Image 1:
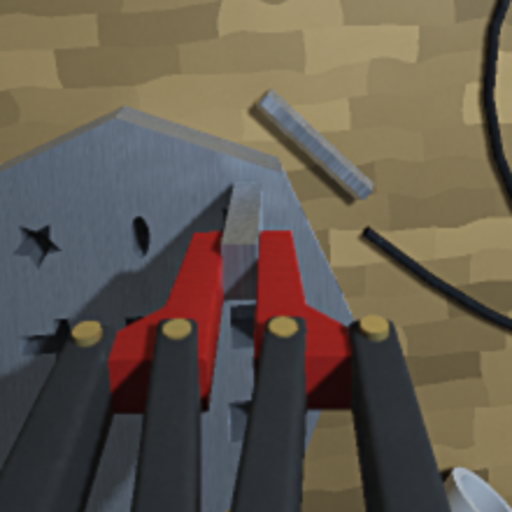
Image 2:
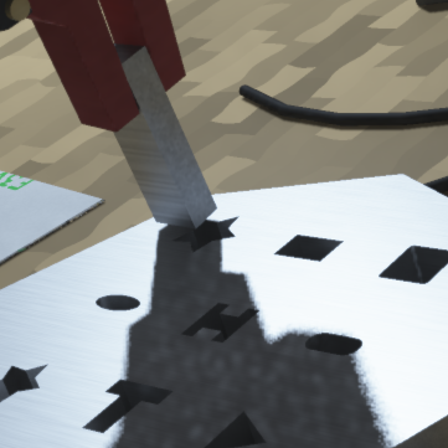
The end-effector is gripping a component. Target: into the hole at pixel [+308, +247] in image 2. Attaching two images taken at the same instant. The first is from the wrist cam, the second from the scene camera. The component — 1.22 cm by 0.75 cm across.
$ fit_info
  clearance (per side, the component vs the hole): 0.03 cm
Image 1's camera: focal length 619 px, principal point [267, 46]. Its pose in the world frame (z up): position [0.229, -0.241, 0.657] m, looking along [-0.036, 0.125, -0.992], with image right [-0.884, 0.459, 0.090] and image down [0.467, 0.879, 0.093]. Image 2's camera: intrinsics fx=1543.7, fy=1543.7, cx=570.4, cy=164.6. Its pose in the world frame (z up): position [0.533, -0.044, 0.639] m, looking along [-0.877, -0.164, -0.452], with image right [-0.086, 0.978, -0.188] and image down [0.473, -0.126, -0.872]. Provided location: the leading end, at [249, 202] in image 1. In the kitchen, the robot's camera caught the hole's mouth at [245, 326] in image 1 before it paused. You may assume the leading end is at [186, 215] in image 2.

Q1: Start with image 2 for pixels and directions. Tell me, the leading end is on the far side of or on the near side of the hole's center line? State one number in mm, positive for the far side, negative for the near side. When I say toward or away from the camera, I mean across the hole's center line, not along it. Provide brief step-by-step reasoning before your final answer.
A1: Image 2: leading end at [186, 215], hole at [308, 247]
Image 1: leading end at [249, 202], hole at [245, 326]
Let g be the gap along the axis, d the offset away from image 2's camera, and s the offset to the right in image 2
s ≈ -22.0 mm
In image 2 it looks 14.8 mm out along the axis: 0.89 g + 0.46 d + 0.02 s = 14.8
In image 1 it looks -30.8 mm out along the axis: 0.5 g - 0.63 d + 0.6 s = -30.8
Solving: g = 1.9 mm, d = 29.4 mm
=> +29.4

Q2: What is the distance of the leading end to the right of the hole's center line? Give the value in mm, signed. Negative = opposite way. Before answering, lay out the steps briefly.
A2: Leading end at [186, 215], hole at [308, 247]
Gap along the axis ≈ 1.8 mm
Pushed straight in, it lands at [189, 222]
Its miss has a component of 105.0 px left
Scale that way ≈ 4.78 px/mm
Offset = 105.0 / 4.78 = 22.0 mm
=> -22.0

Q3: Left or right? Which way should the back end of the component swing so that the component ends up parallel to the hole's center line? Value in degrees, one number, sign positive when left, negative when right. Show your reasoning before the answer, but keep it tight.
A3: Leading end at [186, 215]
20 mm back along its center line: [152, 140]
If it were straight, that would be at [158, 135]
The difference has a component of 7.7 px left
At about 4.81 px/mm, that's 7.7 / 4.81 = 1.6 mm
Its back end leans asin(1.6 / 20) = 5° that way, so its leading end points right
=> -5

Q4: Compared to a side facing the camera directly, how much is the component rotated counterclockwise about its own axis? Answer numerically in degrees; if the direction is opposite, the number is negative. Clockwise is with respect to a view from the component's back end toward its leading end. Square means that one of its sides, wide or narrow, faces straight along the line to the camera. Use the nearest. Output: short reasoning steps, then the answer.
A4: Across its leading end, its midline runs from [175, 225] to [197, 205]
Square to the camera, that would run from [170, 222] to [202, 208]
So it's rolled about 36° counterclockwise
=> +36

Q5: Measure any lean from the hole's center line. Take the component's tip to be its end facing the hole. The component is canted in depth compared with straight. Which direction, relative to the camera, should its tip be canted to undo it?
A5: Toward the camera
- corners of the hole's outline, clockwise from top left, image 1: [229, 306], [258, 303], [260, 346], [232, 349]
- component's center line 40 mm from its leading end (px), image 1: [240, 268]
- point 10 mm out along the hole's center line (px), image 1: [247, 346]
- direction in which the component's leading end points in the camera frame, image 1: [0.01, -0.10, 1.00]
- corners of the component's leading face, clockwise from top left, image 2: [156, 222], [178, 202], [217, 208], [195, 228]
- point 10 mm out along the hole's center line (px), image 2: [295, 206]
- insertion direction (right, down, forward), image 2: [0.19, 0.87, 0.45]
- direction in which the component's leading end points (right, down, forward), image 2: [0.24, 0.82, 0.53]
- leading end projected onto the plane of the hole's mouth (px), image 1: [248, 200]

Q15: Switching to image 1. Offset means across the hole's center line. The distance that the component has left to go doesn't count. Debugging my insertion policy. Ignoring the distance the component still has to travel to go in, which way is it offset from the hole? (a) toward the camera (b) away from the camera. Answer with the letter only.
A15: a

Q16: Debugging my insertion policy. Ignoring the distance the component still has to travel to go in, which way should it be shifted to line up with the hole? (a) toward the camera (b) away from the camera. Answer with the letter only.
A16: b
